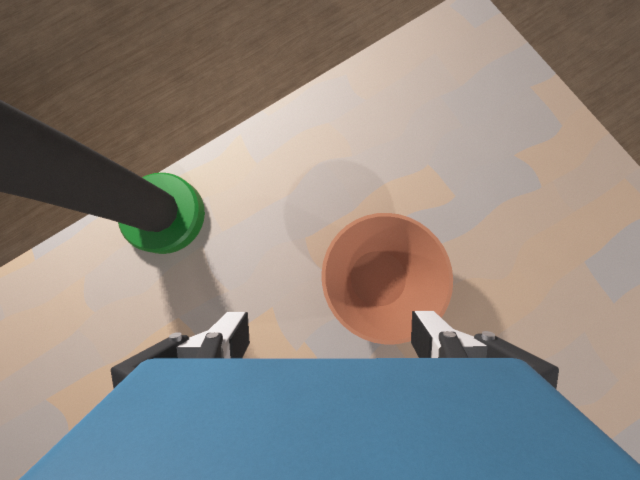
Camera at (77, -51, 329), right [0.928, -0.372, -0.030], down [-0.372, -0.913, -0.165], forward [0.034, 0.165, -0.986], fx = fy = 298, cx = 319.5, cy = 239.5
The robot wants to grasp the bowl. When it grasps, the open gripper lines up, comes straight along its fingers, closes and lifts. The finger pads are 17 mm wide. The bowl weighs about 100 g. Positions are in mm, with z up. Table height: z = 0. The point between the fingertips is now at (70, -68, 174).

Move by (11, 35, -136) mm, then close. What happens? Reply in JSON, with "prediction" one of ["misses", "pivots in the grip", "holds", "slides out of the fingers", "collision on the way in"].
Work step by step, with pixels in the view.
Open fingertips: (285, 271) and (368, 270)
Their height above the table: 39 mm
Way in: clear.
The fingers overlap it by 18 mm from their tips.
Width at the pads: 12 mm
Once gripped, the pads press on it about 15° from head-on.
Weight: about 100 g
Center of mass: (381, 277)
That's more twist than the pads can resist.
Answer: {"prediction": "pivots in the grip"}

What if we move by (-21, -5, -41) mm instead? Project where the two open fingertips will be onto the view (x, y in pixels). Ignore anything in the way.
(237, 339) and (365, 339)

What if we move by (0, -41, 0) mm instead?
(277, 408) and (447, 409)

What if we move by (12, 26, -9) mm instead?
(258, 270) and (406, 269)

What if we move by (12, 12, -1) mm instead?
(264, 296) and (422, 295)

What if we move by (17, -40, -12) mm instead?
(311, 384) and (468, 385)

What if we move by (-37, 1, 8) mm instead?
(170, 358) and (341, 358)

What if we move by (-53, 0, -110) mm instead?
(225, 335) and (319, 334)

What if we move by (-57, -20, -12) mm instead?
(166, 402) and (320, 402)
